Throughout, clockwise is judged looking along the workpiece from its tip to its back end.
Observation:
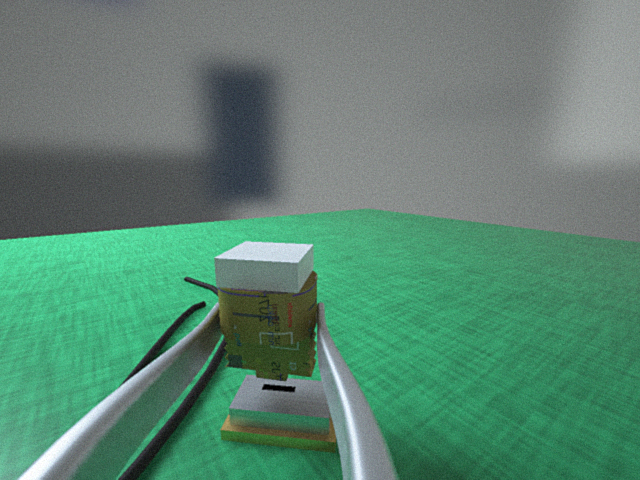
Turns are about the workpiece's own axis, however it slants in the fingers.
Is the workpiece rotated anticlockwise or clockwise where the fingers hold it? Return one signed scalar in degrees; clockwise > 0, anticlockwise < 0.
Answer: -11
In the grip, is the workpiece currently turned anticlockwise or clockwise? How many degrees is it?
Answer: 11° anticlockwise
